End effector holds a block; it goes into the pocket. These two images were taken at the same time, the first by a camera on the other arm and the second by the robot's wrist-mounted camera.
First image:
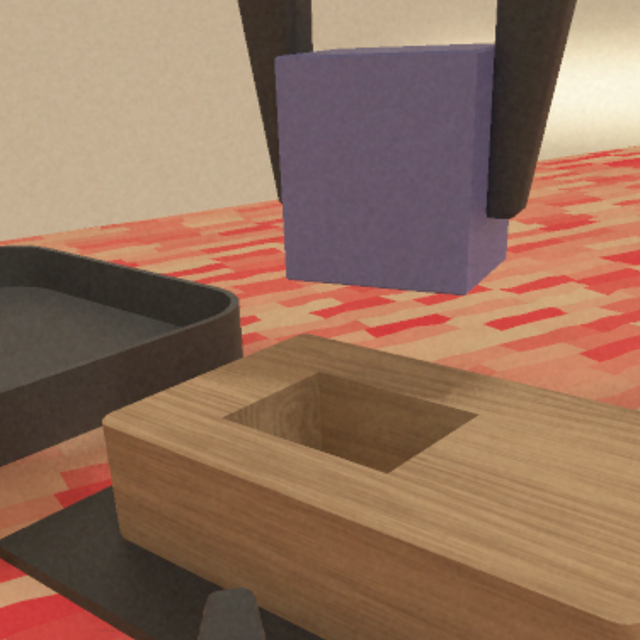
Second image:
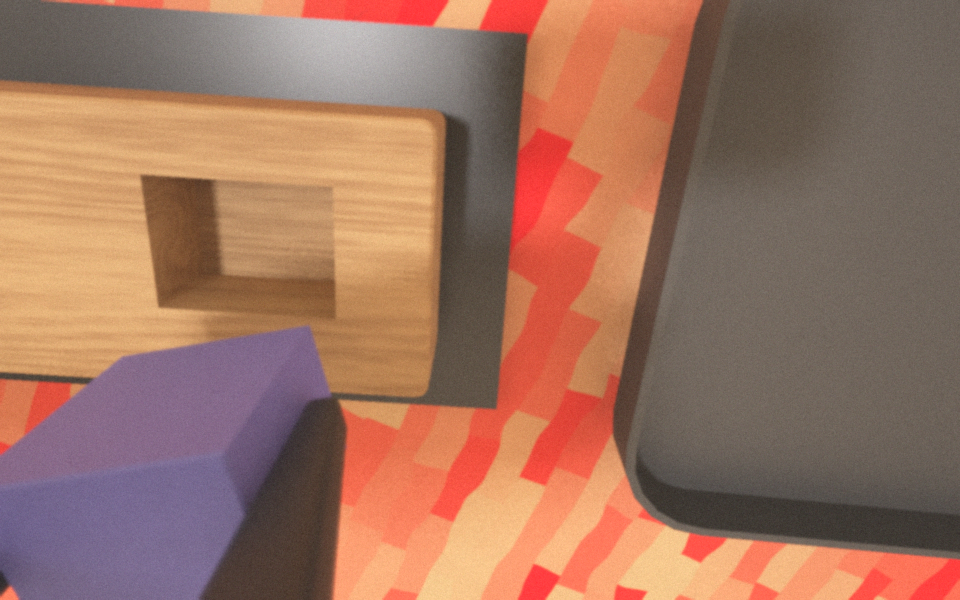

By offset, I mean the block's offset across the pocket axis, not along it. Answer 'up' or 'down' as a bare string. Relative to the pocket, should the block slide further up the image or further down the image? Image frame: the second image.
up
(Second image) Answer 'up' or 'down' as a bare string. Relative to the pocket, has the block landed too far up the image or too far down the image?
down
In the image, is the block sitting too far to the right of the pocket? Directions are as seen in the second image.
Yes
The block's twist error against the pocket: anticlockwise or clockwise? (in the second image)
The twist error is anticlockwise.
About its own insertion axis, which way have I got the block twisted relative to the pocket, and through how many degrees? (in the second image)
Counterclockwise, through 14 degrees.
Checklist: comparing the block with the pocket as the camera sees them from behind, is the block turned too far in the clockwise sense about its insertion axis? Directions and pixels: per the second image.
No
